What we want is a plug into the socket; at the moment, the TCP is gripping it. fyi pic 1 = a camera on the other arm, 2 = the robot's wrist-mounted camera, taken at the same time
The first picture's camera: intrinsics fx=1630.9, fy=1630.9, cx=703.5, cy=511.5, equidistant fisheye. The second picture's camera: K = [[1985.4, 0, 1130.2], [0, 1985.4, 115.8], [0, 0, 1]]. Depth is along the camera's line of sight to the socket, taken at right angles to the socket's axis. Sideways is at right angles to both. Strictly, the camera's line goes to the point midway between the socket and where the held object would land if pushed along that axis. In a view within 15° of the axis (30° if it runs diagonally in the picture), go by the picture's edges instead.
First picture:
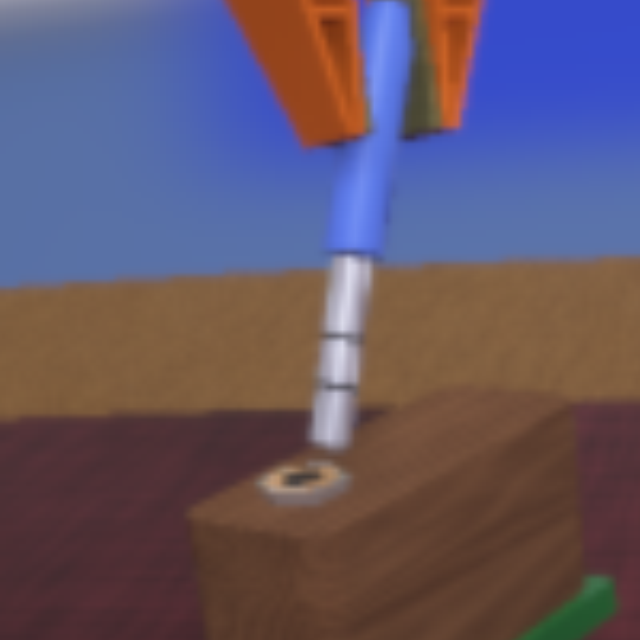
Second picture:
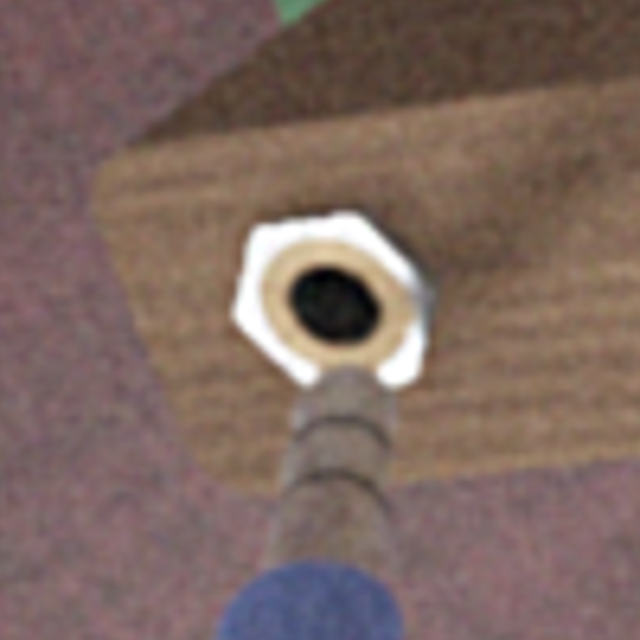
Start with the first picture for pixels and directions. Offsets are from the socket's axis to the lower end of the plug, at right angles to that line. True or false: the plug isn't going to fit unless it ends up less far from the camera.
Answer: False
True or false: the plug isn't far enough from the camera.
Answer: True
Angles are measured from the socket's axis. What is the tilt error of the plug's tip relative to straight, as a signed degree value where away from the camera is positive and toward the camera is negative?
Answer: -16°
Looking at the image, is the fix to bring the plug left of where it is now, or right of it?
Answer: The fix is to bring it left.
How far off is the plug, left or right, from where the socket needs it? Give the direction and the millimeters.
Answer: 4.7 mm right
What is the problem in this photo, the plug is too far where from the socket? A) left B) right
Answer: B
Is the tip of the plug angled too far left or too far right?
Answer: Too far left
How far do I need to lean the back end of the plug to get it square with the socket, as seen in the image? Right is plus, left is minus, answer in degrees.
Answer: -13°
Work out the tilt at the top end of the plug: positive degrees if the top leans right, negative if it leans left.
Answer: +13°
